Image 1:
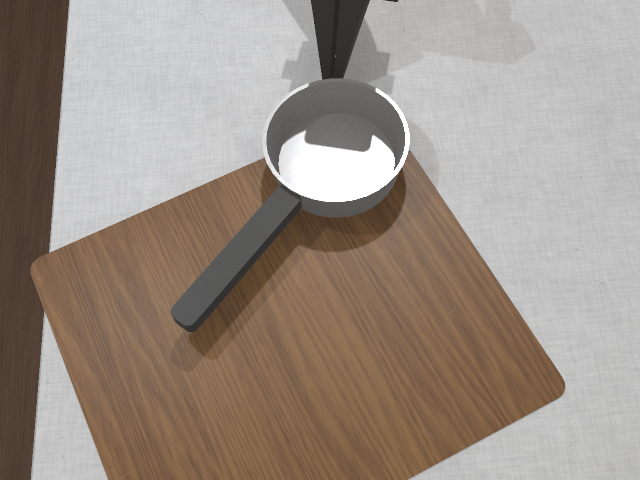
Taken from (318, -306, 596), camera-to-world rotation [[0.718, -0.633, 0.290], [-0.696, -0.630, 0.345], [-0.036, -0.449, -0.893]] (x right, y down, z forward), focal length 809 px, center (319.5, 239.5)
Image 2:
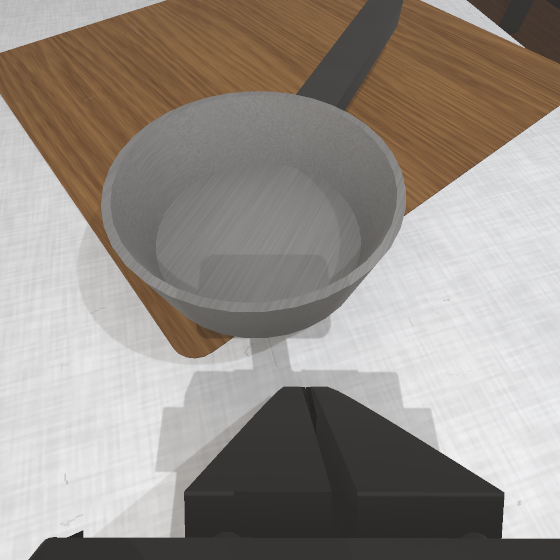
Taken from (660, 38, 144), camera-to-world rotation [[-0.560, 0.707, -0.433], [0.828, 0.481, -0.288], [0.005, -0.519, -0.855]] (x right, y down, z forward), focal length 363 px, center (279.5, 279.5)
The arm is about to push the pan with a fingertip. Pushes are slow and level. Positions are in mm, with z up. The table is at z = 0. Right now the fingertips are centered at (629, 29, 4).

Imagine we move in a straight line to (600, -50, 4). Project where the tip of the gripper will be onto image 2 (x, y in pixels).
(195, 253)

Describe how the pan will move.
It slides, and turns clockwise by about 30° (seen from above).
